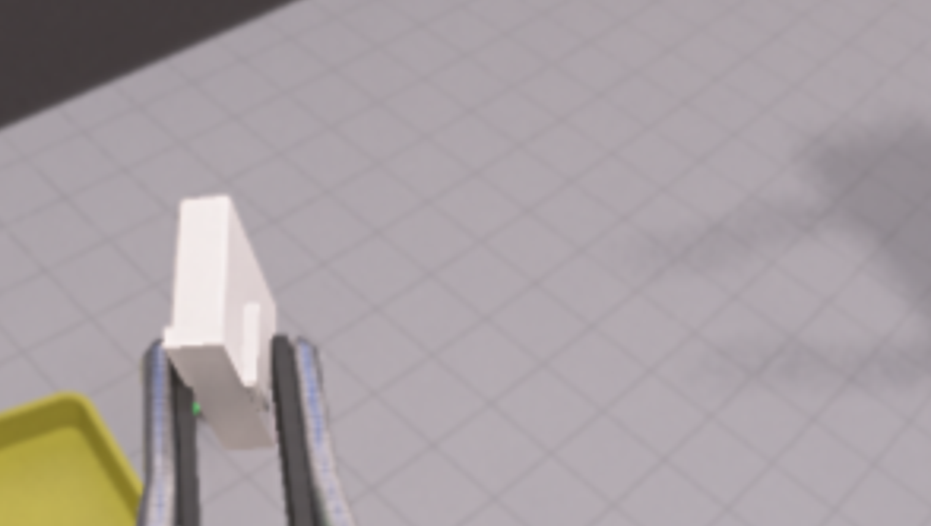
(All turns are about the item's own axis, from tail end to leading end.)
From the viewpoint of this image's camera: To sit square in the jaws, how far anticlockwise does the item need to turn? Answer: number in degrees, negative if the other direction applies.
-16.8
